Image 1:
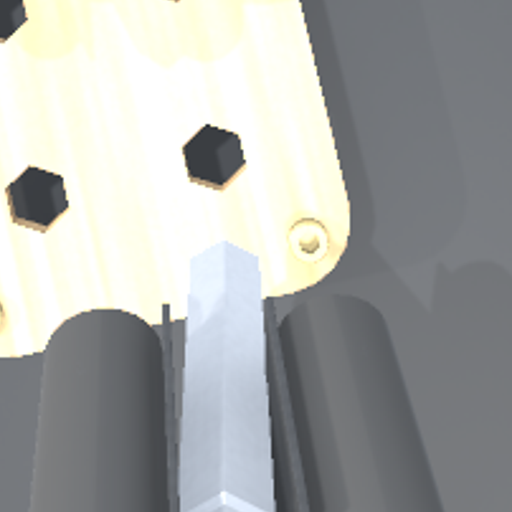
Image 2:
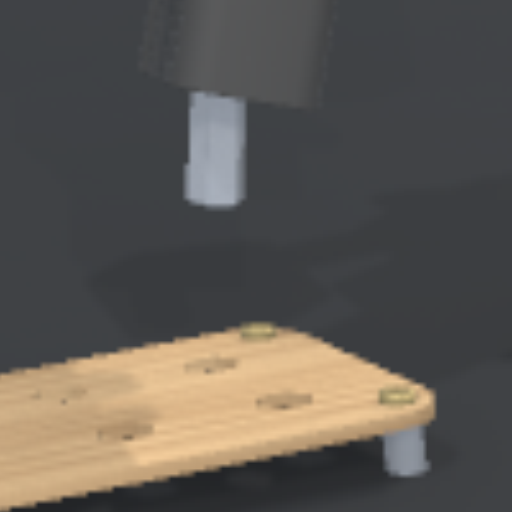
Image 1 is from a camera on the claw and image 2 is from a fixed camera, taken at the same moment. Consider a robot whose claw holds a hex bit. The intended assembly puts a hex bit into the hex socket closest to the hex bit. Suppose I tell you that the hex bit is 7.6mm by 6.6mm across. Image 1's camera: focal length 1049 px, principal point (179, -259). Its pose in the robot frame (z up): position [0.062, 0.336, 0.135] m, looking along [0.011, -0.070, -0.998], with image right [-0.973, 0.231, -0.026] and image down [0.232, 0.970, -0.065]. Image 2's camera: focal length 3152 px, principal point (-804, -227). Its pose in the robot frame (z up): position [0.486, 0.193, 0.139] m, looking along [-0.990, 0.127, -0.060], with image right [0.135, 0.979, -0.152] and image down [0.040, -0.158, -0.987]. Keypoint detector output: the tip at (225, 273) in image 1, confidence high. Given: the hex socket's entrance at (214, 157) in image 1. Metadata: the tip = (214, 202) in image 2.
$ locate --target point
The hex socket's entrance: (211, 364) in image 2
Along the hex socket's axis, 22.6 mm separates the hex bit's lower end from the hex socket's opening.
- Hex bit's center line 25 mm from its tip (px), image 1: (226, 484)
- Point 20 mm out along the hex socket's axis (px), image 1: (215, 225)
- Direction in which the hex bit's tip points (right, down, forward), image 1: [0.04, -0.10, 0.99]
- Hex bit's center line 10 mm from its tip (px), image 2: (217, 132)
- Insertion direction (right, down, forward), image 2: [0.15, 0.99, 0.06]
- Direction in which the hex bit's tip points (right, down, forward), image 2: [-0.01, 1.00, 0.09]
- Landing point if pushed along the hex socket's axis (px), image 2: (235, 359)
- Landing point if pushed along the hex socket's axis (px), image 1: (222, 188)
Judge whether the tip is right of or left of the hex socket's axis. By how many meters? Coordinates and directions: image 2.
Right, 0.0033 m
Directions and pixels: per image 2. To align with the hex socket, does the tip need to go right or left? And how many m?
Left, 0.0033 m
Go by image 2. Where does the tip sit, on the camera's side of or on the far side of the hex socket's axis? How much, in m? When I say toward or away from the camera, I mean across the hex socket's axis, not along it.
Far side, 0.0016 m
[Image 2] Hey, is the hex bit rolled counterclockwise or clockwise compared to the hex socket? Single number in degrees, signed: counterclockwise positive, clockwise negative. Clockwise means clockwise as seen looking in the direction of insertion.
-11
